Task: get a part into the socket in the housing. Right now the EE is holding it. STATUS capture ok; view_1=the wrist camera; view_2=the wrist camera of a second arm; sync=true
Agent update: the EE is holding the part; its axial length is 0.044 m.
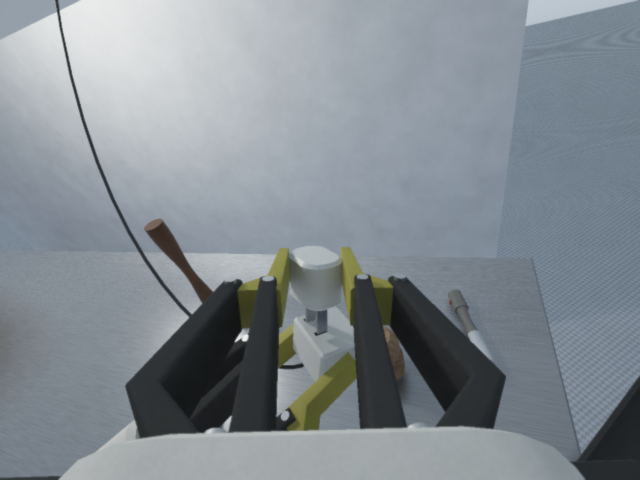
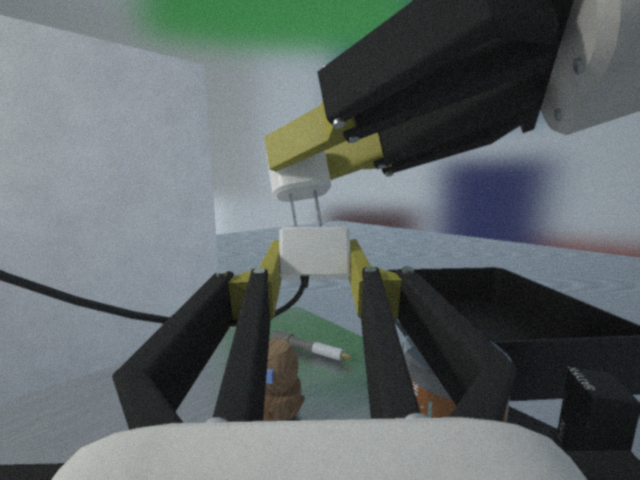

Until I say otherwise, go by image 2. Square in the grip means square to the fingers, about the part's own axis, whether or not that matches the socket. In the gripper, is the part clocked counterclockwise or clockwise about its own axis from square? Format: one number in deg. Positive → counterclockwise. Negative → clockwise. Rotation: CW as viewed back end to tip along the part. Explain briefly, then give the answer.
Across its tip, its midline runs from (295, 229) to (322, 225)
Square in the fingers, that would run from (297, 231) to (320, 223)
So it's rolled about 30° counterclockwise
Answer: 30
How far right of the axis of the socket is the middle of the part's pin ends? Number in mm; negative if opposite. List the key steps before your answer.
Tip at (308, 227), socket at (304, 230)
Gap along the axis ≈ 1.3 mm
Pushed straight in, it lands at (308, 229)
Its miss has a component of 4.3 px right
Scale that way ≈ 1.95 px/mm
Offset = 4.3 / 1.95 = 2.2 mm
Answer: 2.2
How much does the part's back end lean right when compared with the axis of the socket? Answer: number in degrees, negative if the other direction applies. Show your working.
Tip at (308, 227)
30 mm back along its center line: (299, 173)
If it were straight, that would be at (308, 172)
The difference has a component of 9.2 px left
At about 1.88 px/mm, that's 9.2 / 1.88 = 4.9 mm
Its back end leans asin(4.9 / 30) = 9° that way, so its tip points right
Answer: -9
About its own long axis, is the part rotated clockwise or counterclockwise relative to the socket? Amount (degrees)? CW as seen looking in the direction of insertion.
counterclockwise, 1°
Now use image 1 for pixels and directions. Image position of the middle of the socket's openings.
(315, 325)
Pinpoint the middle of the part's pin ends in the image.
(316, 326)
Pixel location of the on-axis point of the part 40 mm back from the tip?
(315, 261)
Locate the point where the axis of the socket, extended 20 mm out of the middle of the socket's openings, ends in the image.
(317, 297)
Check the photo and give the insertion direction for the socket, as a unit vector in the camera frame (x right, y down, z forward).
[-0.08, 0.88, 0.47]
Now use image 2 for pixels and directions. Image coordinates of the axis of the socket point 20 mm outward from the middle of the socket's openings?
(304, 193)
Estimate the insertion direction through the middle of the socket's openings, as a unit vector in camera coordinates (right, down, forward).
[0.01, 0.98, -0.19]
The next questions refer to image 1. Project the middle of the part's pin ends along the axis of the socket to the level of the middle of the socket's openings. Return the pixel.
(316, 328)
